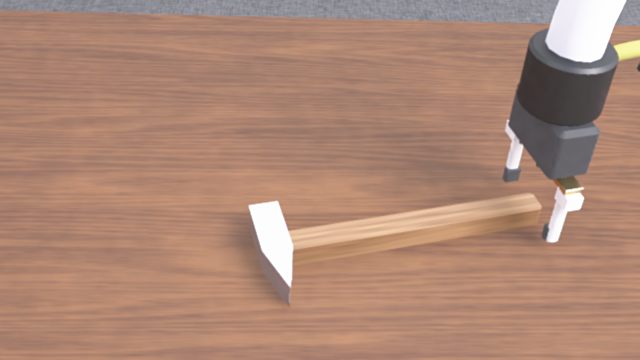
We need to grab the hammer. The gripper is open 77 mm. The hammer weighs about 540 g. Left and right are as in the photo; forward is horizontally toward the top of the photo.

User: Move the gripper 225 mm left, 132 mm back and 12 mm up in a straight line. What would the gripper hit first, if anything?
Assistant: The hammer
